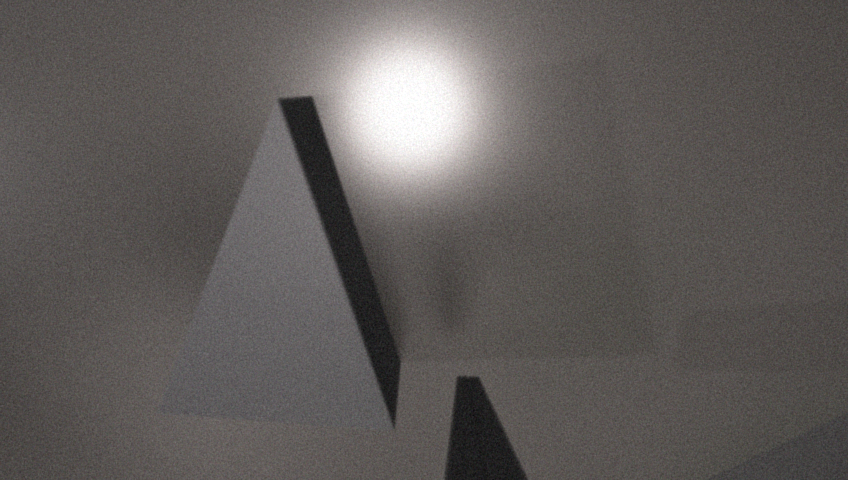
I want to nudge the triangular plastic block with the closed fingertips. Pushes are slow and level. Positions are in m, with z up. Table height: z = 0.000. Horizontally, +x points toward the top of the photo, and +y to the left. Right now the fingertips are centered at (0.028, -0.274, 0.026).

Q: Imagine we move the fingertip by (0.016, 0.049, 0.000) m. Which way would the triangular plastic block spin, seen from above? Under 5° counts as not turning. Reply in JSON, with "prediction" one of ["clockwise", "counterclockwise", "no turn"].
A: {"prediction": "clockwise"}

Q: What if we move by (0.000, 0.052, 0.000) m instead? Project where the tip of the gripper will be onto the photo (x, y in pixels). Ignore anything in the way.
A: (243, 404)

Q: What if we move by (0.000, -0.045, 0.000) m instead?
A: (660, 405)
